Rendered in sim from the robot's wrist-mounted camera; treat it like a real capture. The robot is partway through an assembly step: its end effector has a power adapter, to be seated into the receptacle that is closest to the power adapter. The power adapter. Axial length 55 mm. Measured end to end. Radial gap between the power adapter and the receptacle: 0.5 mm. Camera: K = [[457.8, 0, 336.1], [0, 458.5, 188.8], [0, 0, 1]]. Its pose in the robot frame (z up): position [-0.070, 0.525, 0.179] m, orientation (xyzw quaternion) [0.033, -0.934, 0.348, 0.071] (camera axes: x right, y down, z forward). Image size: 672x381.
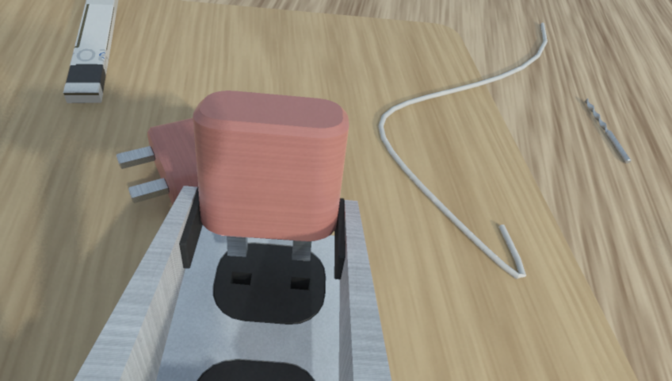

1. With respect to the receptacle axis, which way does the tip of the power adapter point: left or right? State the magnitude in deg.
Right, 3°

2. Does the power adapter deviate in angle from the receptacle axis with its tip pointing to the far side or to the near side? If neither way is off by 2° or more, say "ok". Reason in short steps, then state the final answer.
Tip at (269, 255)
50 mm back along its center line: (273, 125)
If it were straight, that would be at (278, 154)
The difference has a component of 32.8 px to the far side
At about 2.49 px/mm, that's 32.8 / 2.49 = 13.2 mm
Its back end leans asin(13.2 / 50) = 15° that way, so its tip points to the near side
Answer: Near side

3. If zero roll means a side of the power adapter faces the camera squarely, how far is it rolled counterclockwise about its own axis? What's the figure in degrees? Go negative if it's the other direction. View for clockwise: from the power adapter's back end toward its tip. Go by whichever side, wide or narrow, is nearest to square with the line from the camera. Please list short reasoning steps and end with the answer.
Across its tip, its midline runs from (228, 252) to (310, 258)
Square to the camera, that would run from (228, 255) to (310, 255)
So it's rolled about 5° clockwise
Answer: -5

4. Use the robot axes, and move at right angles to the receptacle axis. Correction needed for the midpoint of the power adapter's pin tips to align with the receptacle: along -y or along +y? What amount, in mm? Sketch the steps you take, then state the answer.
Move right ≈ 1.3 mm, along [-1.00, -0.03, 0.00]
Move to the far side ≈ -1.5 mm, along [0.03, -1.00, 0.00]
y: 1.3 × -0.03 + -1.5 × -1.0 = 1.5 mm
Answer: +y, 1.5 mm

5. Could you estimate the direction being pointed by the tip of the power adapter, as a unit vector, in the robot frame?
[-0.05, 0.26, -0.96]

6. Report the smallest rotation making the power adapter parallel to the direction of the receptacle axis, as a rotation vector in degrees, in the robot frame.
[-15, -3, 0]
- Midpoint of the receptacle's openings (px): (271, 280)
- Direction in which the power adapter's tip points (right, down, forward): [-0.10, 0.83, 0.55]
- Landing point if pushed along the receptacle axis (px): (267, 277)
